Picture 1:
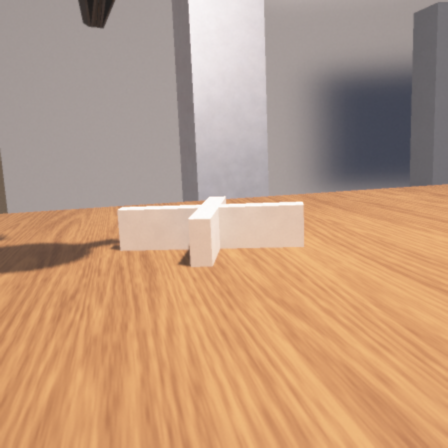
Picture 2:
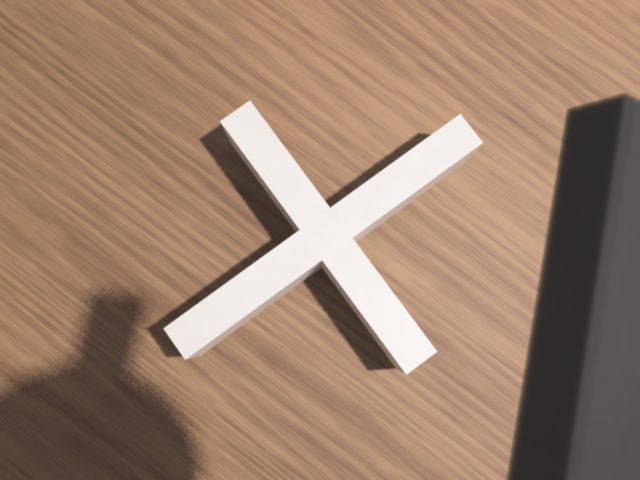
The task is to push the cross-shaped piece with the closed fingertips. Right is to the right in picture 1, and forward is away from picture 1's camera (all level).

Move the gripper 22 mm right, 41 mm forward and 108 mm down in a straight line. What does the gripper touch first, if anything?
Nothing
